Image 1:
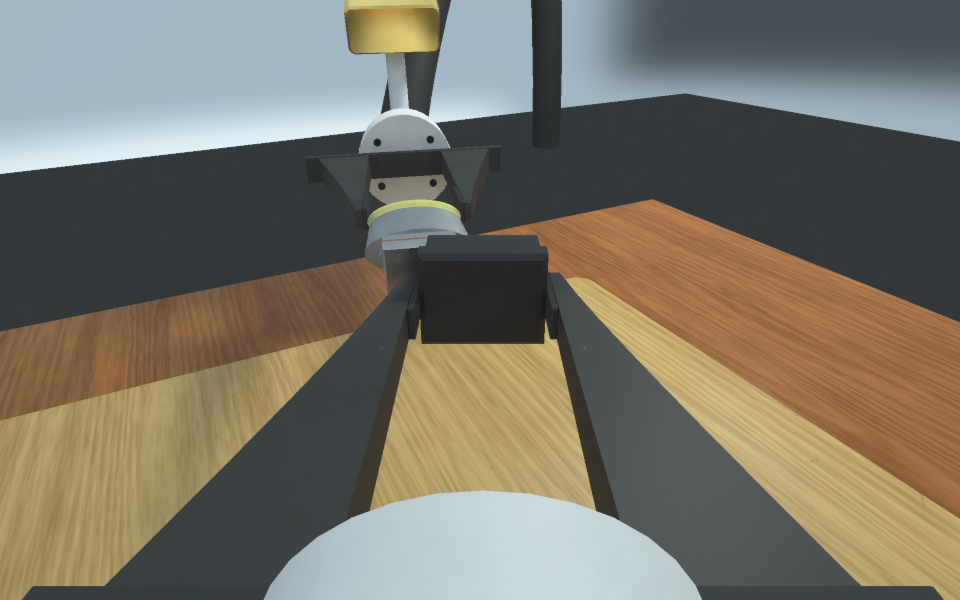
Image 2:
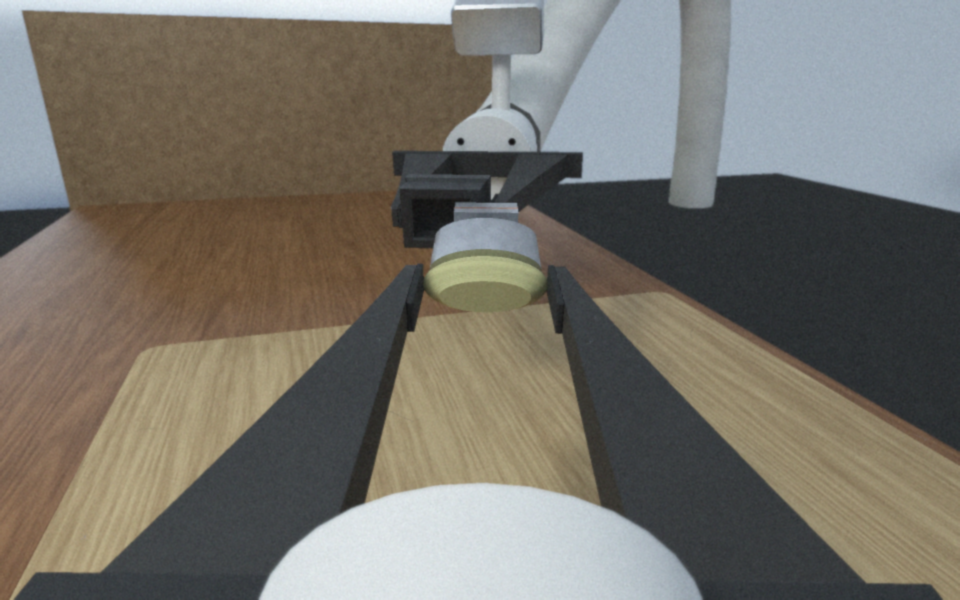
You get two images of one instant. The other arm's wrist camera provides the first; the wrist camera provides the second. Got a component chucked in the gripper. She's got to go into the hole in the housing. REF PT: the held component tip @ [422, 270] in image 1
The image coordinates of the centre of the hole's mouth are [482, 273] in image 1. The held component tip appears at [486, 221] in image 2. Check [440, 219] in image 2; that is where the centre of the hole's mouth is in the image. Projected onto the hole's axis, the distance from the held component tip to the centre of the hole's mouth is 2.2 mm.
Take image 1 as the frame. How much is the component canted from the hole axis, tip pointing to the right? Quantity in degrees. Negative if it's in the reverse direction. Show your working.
Tip at [422, 270]
50 mm back along its center line: [416, 229]
If it were straight, that would be at [433, 226]
The difference has a component of 16.9 px to the left
At about 2.34 px/mm, that's 16.9 / 2.34 = 7.2 mm
Its back end leans asin(7.2 / 50) = 8° that way, so its tip points to the right
Answer: 8

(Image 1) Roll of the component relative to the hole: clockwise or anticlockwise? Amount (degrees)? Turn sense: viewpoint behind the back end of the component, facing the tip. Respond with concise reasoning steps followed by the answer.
Across its tip, its midline runs from [386, 273] to [458, 267]
Matched to the hole, that would run from [386, 272] to [458, 268]
So it's rolled about 2° clockwise
Answer: 2 degrees clockwise

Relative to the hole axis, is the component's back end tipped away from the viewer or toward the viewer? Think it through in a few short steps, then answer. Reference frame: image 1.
Tip at [422, 270]
50 mm back along its center line: [416, 229]
If it were straight, that would be at [433, 226]
The difference has a component of 4.7 px away from the viewer
At about 2.22 px/mm, that's 4.7 / 2.22 = 2.1 mm
Its back end leans asin(2.1 / 50) = 2° that way, so its tip points toward the viewer
Answer: away

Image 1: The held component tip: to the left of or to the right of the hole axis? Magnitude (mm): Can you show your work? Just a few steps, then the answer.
Tip at [422, 270], hole at [482, 273]
Gap along the axis ≈ 2.2 mm
Pushed straight in, it lands at [422, 272]
Its miss has a component of 60.3 px to the left
Scale that way ≈ 2.88 px/mm
Offset = 60.3 / 2.88 = 20.9 mm
Answer: 20.9 mm left
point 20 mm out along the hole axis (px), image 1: [482, 253]
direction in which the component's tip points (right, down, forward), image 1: [0.15, 0.39, -0.91]
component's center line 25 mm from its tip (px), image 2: [485, 240]
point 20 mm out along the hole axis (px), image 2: [430, 233]
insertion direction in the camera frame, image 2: [0.16, -0.40, 0.90]
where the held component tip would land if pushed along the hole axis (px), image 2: [486, 220]
